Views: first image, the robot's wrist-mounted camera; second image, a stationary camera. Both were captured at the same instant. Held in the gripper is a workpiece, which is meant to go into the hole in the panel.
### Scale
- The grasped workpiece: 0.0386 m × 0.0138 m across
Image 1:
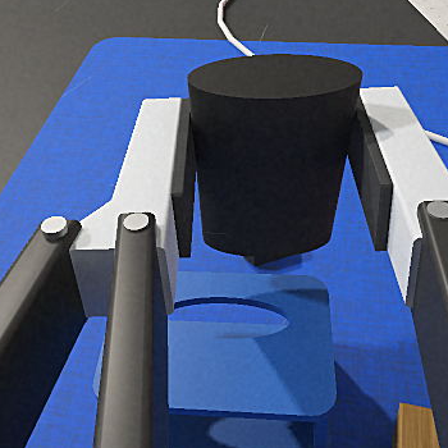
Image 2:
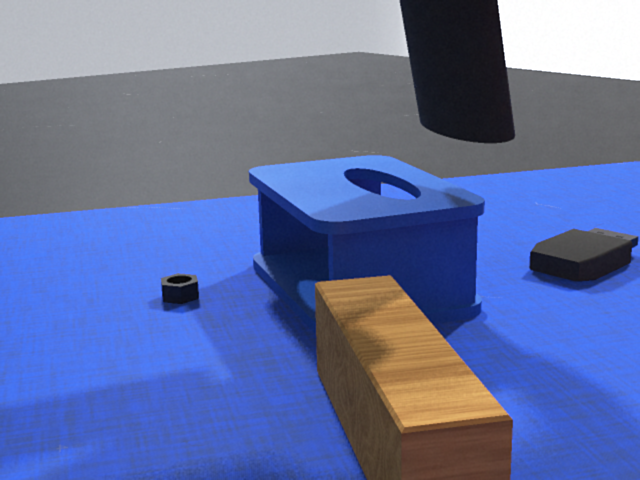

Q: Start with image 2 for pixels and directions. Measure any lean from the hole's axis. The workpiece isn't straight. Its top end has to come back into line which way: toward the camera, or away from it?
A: away

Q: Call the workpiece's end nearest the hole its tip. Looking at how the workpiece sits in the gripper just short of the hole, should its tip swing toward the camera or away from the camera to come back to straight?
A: Its tip should swing 7° toward the camera.

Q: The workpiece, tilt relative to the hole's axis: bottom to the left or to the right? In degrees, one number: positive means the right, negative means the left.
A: +10

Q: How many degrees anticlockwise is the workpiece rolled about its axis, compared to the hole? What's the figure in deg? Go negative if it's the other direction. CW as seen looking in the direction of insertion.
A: +4

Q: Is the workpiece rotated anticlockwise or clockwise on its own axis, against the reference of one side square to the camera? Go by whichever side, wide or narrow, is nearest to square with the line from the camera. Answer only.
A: anticlockwise

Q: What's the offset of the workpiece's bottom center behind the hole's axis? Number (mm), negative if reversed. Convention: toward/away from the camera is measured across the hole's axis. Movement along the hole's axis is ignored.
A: -3.1

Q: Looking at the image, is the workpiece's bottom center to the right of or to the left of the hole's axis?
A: right
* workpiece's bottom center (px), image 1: [266, 236]
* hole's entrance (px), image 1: [223, 317]
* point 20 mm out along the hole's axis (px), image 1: [220, 272]
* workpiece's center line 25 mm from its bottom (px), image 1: [268, 189]
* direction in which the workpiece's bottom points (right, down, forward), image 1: [0.05, 0.66, 0.75]
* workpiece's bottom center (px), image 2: [464, 127]
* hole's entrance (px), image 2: [380, 182]
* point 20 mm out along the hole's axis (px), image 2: [380, 107]
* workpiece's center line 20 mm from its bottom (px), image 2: [453, 50]
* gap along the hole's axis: 15.3 mm
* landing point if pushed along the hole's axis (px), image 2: [463, 185]
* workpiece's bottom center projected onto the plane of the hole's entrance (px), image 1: [267, 270]

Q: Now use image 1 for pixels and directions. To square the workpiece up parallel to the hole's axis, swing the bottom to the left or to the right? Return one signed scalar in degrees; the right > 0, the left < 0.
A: +1

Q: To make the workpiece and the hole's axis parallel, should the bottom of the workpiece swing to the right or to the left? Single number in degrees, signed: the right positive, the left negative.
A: +1

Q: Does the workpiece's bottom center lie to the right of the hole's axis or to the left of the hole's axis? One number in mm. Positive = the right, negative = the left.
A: +13.8

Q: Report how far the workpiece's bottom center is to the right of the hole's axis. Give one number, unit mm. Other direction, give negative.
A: +13.8
